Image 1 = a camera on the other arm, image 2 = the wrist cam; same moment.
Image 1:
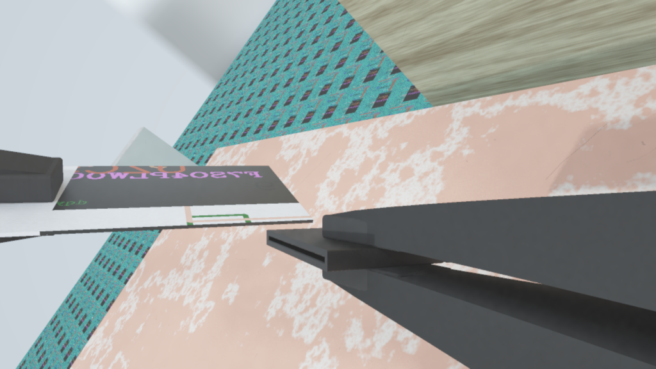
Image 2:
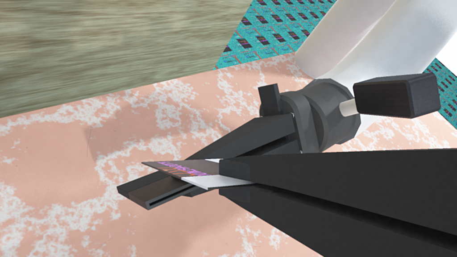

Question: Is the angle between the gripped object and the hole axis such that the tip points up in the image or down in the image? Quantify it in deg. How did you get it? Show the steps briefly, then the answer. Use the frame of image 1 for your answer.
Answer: Tip at [287, 189]
50 mm back along its center line: [109, 193]
If it were straight, that would be at [108, 190]
The difference has a component of 2.2 px down in the image
At about 3.7 px/mm, that's 2.2 / 3.7 = 0.6 mm
Its rear end leans asin(0.6 / 50) = 1° that way, so its tip points up in the image
=> Up, 1°

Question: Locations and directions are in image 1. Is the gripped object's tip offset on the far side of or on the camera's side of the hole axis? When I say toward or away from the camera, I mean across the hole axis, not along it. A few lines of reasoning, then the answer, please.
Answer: Image 1: tip at [287, 189], hole at [291, 247]
Image 2: tip at [184, 160], hole at [189, 187]
Let g be the gap along the axis, d the offset away from image 1's camera, and s the offset downward in image 1
s ≈ -17.8 mm
In image 1 it looks 0.4 mm out along the axis: 0.95 g + 0.31 d + 0.02 s = 0.4
In image 2 it looks -8.5 mm out along the axis: 0.47 g - 0.66 d + 0.59 s = -8.5
Solving: g = 1.4 mm, d = -2.0 mm
=> Camera's side

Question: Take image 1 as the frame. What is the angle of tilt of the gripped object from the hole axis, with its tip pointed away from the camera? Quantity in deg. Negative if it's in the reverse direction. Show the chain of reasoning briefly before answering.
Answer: If it were straight, the gripped object would be seen about 72° from end-on
It's seen about 75° from end-on
Its rear end leans 75 - 72 = 3° away from the camera, so its tip points towards the camera
=> -3

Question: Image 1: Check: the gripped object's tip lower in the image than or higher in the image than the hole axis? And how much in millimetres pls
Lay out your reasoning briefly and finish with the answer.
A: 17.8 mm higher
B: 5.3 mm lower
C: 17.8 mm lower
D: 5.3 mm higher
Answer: Tip at [287, 189], hole at [291, 247]
Gap along the axis ≈ 1.4 mm
Pushed straight in, it lands at [291, 189]
Its miss has a component of 57.6 px up in the image
Scale that way ≈ 3.24 px/mm
Offset = 57.6 / 3.24 = 17.8 mm
=> A

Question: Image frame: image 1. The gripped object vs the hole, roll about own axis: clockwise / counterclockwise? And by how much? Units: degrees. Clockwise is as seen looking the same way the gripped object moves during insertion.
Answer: Clockwise, 17°
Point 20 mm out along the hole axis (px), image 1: [226, 250]
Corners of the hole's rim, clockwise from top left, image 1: [268, 236], [323, 256], [323, 262], [268, 240]
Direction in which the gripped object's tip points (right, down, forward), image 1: [0.94, -0.02, 0.33]
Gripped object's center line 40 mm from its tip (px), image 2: [214, 168]
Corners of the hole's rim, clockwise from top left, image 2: [150, 203], [223, 172], [223, 174], [151, 205]
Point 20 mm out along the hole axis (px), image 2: [205, 192]
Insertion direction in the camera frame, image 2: [-0.55, 0.01, 0.84]
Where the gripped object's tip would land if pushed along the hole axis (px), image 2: [183, 160]
